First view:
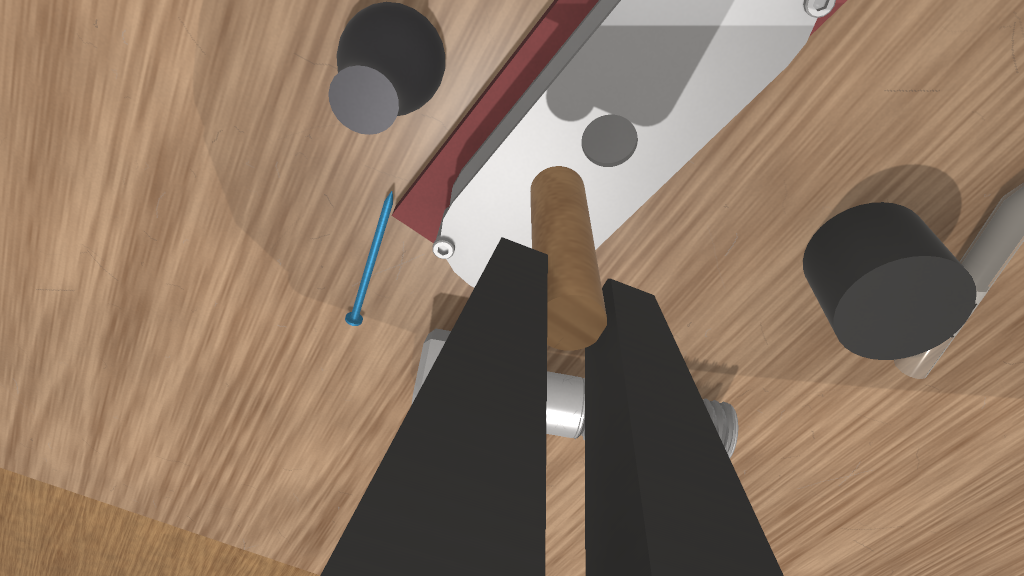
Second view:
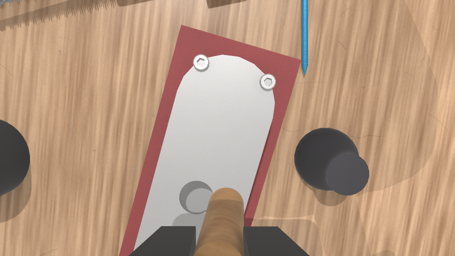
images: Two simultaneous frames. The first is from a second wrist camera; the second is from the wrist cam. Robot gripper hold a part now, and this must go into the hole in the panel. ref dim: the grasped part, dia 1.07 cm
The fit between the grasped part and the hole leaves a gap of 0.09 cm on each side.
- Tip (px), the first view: [557, 190]
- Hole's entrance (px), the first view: [609, 141]
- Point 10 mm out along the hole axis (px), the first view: [612, 160]
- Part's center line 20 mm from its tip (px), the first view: [563, 247]
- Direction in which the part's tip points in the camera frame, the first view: [0.01, -0.60, 0.80]
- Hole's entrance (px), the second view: [196, 197]
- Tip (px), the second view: [226, 204]
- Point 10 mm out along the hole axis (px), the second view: [194, 206]
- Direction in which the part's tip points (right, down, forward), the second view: [0.04, -0.11, 0.99]
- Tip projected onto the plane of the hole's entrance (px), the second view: [225, 184]
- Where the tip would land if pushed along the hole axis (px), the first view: [558, 142]

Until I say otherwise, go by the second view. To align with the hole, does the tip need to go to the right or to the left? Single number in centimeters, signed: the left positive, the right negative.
1.00

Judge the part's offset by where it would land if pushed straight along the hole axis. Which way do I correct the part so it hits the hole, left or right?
left

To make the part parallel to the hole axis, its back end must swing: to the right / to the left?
Right

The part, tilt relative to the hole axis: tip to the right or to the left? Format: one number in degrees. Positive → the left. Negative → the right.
-3.3

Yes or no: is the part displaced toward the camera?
Yes

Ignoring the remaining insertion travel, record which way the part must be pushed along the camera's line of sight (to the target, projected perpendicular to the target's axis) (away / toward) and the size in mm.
Away, 5.6 mm

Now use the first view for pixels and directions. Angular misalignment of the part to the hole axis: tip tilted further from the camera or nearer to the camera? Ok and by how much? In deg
1.5° nearer

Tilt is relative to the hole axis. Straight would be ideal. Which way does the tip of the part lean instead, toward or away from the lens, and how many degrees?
Toward the lens, 1.5°
